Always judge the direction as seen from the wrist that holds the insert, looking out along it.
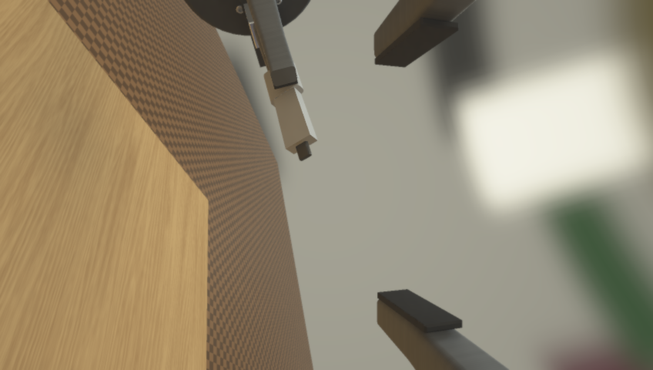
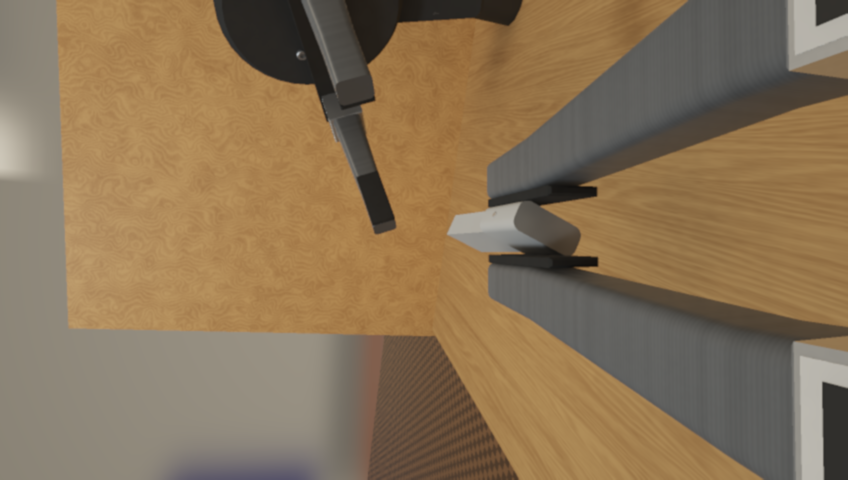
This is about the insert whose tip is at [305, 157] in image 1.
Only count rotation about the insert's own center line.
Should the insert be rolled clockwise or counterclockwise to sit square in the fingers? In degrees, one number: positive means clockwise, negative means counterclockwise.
-26
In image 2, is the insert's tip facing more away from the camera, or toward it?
away
